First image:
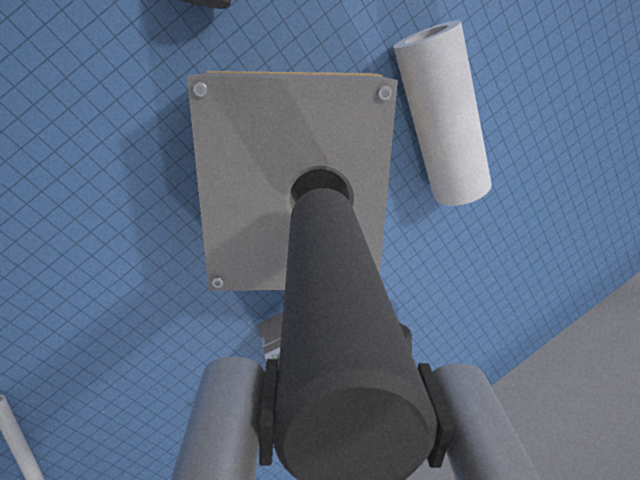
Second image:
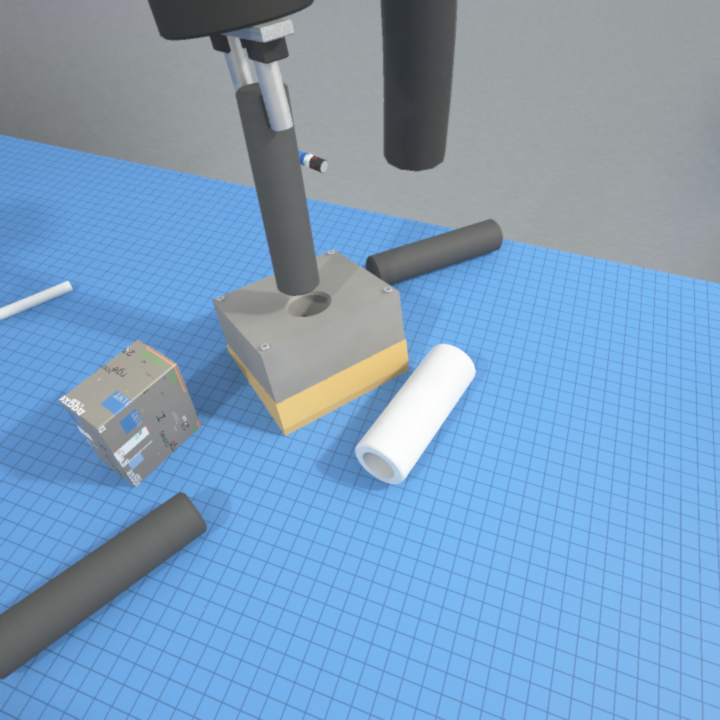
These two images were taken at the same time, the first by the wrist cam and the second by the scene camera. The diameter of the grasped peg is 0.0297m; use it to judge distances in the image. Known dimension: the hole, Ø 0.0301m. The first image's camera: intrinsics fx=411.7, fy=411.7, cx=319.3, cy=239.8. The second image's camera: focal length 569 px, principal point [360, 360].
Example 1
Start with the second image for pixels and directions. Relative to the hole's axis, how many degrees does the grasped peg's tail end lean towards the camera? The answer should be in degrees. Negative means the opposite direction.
-1
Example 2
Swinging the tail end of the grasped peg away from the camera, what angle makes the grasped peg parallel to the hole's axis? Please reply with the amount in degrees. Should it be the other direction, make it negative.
-1
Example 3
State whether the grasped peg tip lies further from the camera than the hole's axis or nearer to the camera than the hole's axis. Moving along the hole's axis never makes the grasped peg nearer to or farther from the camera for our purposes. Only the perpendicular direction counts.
Nearer
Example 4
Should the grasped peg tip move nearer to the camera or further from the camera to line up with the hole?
Further
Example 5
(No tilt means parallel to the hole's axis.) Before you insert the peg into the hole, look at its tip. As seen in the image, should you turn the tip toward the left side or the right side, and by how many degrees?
The right side, 2 degrees
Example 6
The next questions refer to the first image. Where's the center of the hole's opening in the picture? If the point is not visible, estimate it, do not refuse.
[319, 199]
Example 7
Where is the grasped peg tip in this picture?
[322, 218]
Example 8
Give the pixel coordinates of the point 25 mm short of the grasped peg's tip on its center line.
[325, 237]
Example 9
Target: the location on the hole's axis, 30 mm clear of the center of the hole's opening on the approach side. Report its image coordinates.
[322, 221]
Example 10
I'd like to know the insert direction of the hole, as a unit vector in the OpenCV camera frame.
[-0.04, -0.40, 0.91]
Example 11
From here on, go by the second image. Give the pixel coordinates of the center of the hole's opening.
[307, 303]
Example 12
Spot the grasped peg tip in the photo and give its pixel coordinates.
[299, 286]
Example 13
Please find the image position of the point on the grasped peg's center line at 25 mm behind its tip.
[292, 253]
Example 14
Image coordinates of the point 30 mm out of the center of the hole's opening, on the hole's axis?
[299, 266]
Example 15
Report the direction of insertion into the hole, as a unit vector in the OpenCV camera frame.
[0.14, 0.78, 0.61]
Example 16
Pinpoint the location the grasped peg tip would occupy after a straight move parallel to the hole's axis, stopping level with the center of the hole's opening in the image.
[303, 306]
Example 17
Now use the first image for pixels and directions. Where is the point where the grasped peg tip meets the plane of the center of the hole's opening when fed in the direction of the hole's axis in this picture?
[321, 206]
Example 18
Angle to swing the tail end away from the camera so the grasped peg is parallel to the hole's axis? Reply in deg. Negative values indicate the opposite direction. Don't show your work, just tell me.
+3
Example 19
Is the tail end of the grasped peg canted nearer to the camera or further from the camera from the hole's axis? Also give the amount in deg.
3° nearer
